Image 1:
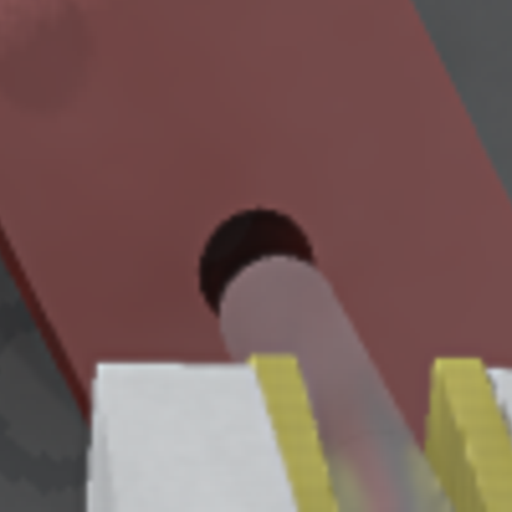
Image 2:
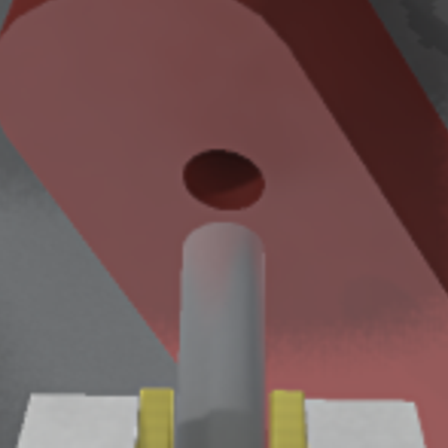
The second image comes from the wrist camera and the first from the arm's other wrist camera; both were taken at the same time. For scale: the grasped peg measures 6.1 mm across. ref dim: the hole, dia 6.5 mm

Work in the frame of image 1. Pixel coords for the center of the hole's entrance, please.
[256, 269]
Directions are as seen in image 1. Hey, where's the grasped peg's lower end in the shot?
[276, 313]
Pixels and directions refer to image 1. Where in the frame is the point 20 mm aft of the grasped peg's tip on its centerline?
[351, 465]
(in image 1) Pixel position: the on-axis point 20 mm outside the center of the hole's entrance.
[382, 404]
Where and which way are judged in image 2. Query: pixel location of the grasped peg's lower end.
[223, 247]
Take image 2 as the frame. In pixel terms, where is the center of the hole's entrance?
[223, 180]
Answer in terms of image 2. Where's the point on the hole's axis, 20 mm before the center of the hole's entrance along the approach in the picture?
[180, 391]
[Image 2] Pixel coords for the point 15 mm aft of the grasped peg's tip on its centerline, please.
[221, 416]
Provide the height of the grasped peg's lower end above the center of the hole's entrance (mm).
7 mm
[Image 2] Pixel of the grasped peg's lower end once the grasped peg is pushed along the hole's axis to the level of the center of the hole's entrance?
[236, 181]
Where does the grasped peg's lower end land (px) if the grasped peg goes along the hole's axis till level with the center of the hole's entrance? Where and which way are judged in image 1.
[238, 270]
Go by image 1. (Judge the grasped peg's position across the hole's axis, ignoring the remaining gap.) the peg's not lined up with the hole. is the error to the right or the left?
to the left
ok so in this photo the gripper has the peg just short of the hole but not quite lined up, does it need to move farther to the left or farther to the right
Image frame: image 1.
farther to the right
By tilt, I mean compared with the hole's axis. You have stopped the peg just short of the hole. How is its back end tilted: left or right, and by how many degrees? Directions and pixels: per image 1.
Left, 8°
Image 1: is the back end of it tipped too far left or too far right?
left
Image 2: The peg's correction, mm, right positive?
-1 mm
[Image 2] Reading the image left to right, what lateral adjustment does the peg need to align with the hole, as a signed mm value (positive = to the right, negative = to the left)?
-1 mm
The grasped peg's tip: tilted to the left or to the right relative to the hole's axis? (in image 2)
left
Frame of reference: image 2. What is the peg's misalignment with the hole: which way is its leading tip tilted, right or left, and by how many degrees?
Left, 8 degrees
